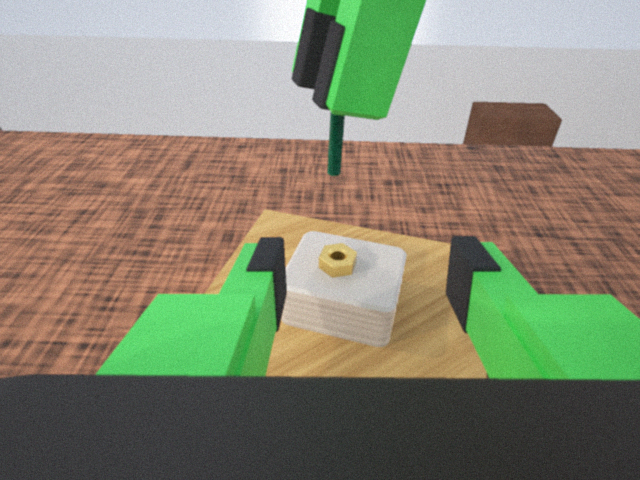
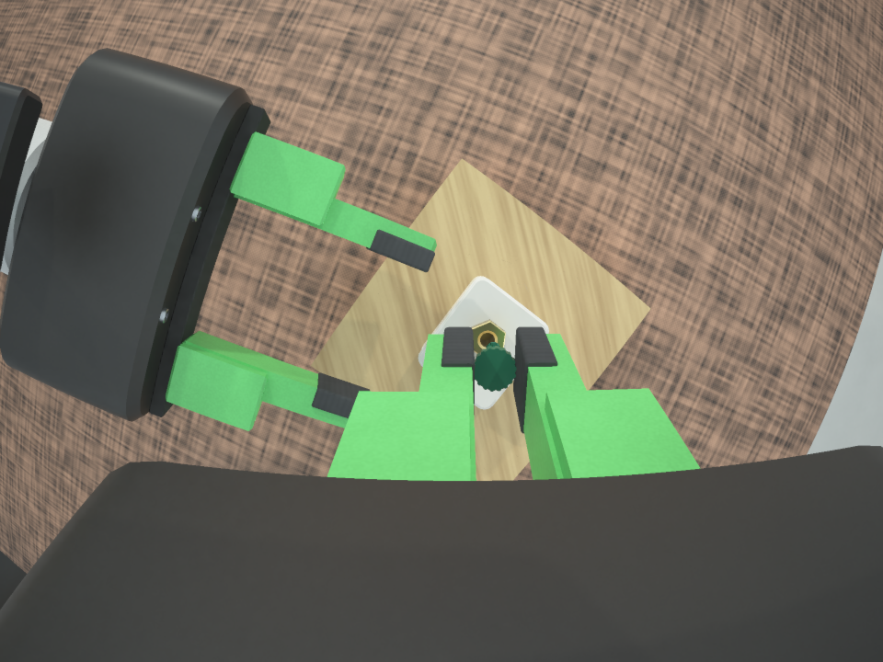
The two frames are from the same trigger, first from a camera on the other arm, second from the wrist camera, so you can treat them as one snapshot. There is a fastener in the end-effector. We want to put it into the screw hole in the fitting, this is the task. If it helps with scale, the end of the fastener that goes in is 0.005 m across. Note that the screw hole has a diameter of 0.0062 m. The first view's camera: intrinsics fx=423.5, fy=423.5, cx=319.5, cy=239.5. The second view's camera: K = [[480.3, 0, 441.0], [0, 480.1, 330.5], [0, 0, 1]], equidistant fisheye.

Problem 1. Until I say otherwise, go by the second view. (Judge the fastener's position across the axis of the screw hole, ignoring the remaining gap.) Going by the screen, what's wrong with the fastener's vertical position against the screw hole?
It's high

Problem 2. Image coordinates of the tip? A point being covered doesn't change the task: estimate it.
(493, 348)

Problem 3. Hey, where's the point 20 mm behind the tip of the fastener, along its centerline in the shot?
(494, 360)

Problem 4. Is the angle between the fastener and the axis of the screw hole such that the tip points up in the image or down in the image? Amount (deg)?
up, 0.1 degrees

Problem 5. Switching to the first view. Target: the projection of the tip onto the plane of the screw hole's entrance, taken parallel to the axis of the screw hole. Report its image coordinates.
(330, 255)

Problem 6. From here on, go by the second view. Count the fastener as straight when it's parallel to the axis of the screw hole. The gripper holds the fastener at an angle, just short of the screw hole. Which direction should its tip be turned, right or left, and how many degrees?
Left, 3.0 degrees

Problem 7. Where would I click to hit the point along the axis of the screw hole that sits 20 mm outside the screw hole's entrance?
(490, 348)

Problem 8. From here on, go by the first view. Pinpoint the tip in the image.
(333, 172)

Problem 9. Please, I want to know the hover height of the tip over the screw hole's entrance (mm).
38 mm

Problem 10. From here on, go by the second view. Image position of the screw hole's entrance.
(487, 340)

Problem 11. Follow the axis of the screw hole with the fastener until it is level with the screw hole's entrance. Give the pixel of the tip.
(487, 332)

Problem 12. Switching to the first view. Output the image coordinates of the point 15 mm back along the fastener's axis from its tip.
(336, 133)

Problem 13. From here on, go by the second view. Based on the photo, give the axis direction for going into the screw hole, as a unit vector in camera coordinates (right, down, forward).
[0.04, -0.14, 0.99]

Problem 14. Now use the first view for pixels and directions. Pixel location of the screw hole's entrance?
(338, 253)
